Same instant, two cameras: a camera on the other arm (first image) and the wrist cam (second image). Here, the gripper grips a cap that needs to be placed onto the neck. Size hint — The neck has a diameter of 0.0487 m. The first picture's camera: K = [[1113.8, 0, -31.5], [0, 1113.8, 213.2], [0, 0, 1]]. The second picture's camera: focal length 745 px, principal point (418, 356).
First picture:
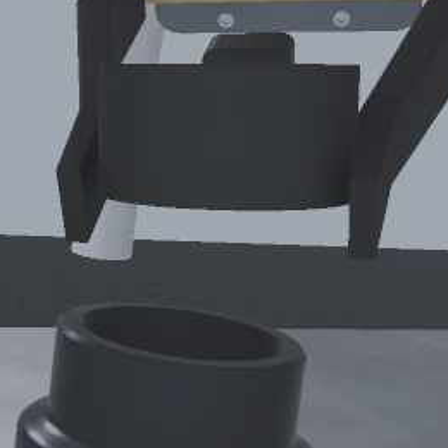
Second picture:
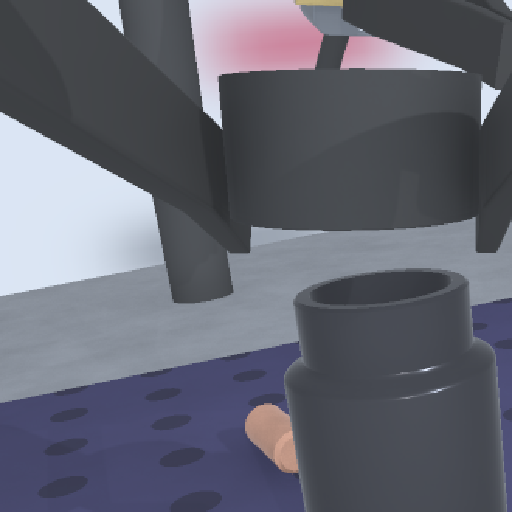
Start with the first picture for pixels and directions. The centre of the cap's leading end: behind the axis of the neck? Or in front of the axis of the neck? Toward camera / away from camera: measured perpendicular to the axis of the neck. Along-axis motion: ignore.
Behind
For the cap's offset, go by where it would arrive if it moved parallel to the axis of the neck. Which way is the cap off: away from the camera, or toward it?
away
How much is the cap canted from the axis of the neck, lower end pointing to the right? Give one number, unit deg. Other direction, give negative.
5
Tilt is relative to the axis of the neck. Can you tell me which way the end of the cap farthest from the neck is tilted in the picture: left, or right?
Left
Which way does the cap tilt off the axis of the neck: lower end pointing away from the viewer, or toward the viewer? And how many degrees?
1 degree toward
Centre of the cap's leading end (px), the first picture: (222, 196)
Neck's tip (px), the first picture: (180, 331)
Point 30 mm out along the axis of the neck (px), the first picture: (198, 181)
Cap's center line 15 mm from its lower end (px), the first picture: (224, 128)
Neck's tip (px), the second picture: (380, 286)
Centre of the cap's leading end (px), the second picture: (356, 213)
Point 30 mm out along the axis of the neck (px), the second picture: (367, 175)
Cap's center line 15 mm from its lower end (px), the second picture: (353, 144)
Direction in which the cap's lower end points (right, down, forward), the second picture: [0.01, 0.95, 0.30]
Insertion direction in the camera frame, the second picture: [0.10, 0.95, 0.30]
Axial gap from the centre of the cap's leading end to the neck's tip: 2.40 cm
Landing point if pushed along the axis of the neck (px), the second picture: (369, 316)
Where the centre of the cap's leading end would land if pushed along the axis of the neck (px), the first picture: (209, 301)
